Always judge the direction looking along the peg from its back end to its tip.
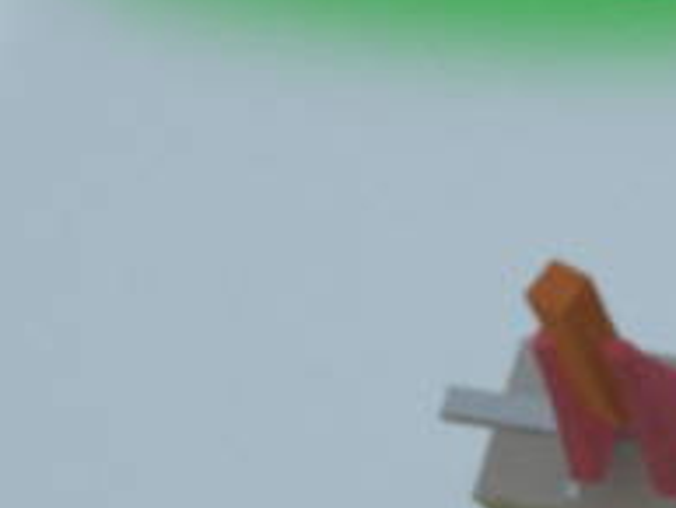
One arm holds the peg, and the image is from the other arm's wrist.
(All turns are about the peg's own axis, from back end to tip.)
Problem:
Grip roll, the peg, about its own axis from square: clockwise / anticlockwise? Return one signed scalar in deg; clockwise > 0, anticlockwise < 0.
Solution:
-20

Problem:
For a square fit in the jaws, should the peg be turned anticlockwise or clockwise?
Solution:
Clockwise
